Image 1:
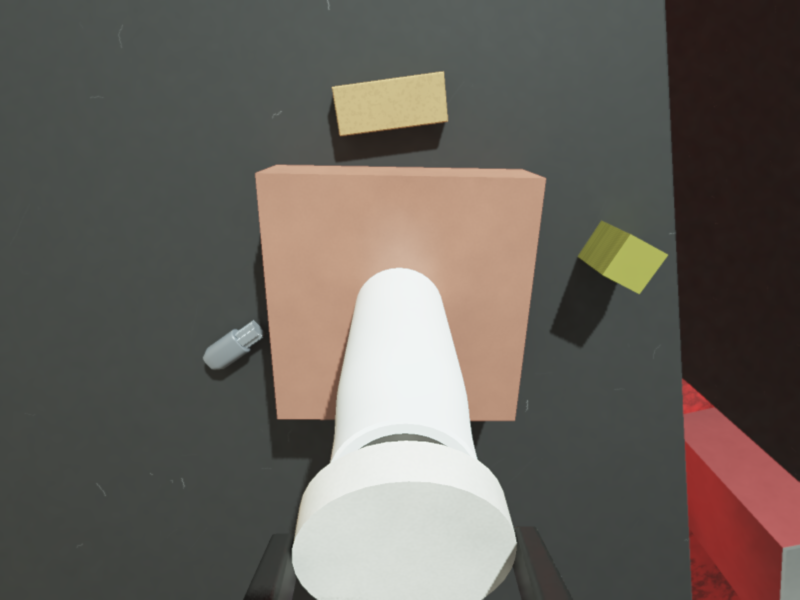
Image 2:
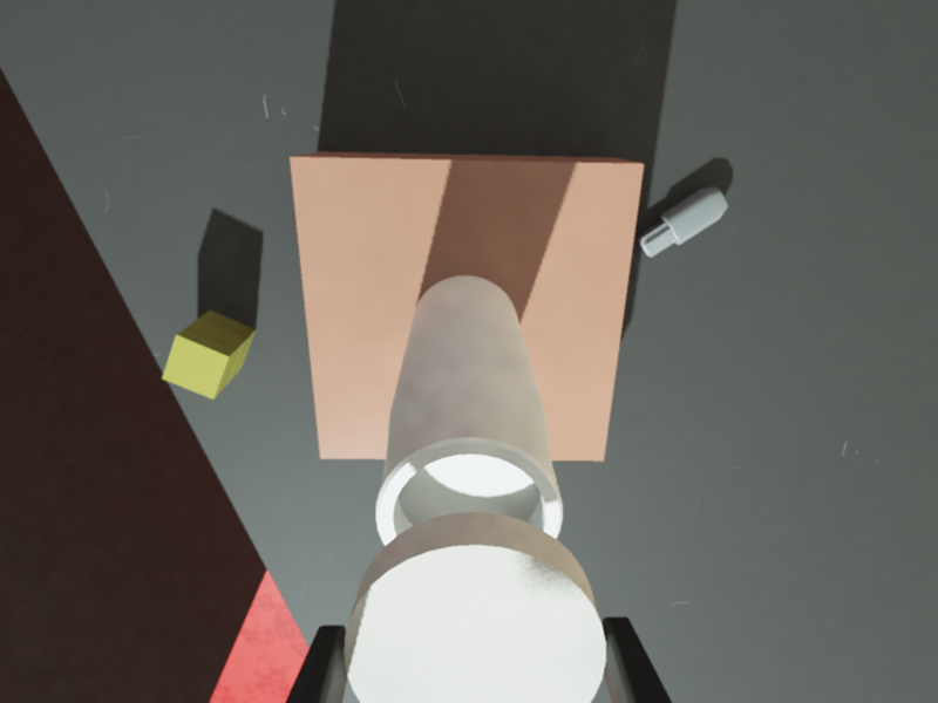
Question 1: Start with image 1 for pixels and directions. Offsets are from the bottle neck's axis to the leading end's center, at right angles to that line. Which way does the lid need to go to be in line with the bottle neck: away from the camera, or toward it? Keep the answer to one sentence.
It needs to go away from the camera.
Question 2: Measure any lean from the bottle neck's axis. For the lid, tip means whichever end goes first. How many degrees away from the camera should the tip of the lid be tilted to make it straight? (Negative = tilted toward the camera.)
7°
